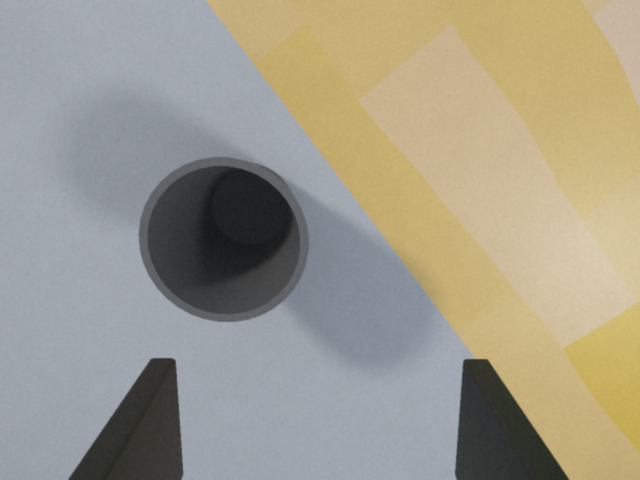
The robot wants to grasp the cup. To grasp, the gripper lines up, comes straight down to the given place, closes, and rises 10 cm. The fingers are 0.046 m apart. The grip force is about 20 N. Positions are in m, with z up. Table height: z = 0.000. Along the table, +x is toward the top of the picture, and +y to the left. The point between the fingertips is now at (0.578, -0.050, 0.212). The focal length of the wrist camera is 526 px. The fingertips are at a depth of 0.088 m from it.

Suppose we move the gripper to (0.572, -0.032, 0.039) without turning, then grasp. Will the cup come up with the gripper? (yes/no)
yes
